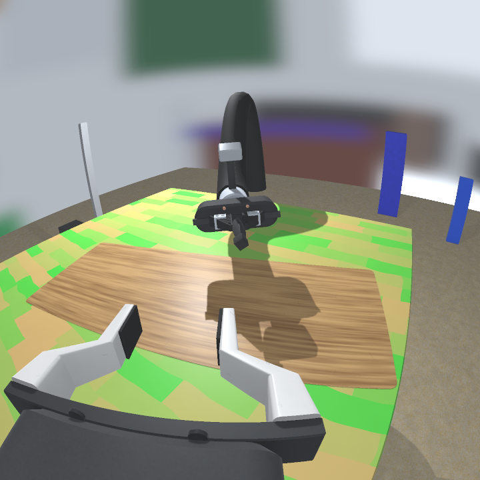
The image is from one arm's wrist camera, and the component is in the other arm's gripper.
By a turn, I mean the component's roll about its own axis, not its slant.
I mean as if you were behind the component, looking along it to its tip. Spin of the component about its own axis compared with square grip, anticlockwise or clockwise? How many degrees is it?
clockwise, 32°
